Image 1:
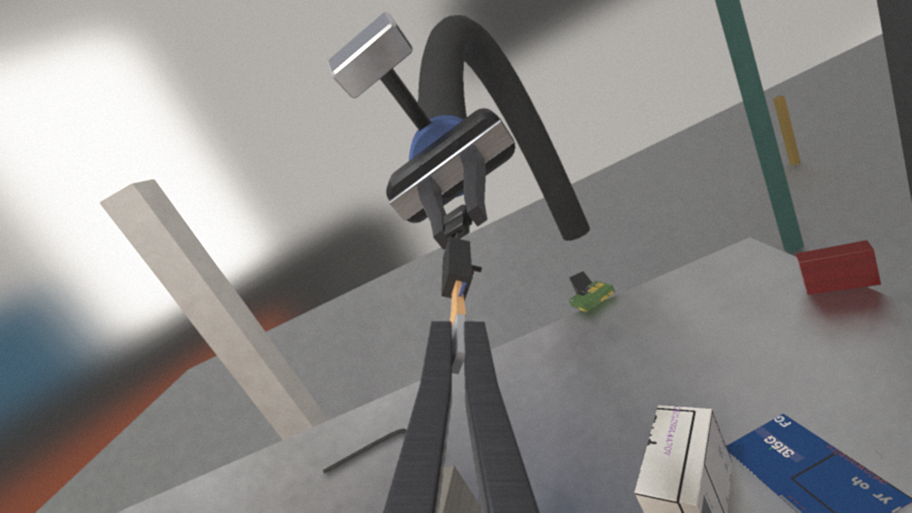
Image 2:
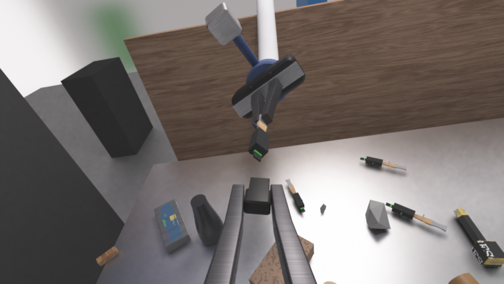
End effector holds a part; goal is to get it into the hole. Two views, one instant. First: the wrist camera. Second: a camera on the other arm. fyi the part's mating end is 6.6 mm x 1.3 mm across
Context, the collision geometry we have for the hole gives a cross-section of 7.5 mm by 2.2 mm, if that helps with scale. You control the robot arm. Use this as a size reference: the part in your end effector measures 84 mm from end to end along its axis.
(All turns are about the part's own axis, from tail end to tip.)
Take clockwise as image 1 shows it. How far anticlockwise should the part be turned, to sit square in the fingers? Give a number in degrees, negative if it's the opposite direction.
+14.4
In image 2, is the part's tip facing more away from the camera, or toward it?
Toward
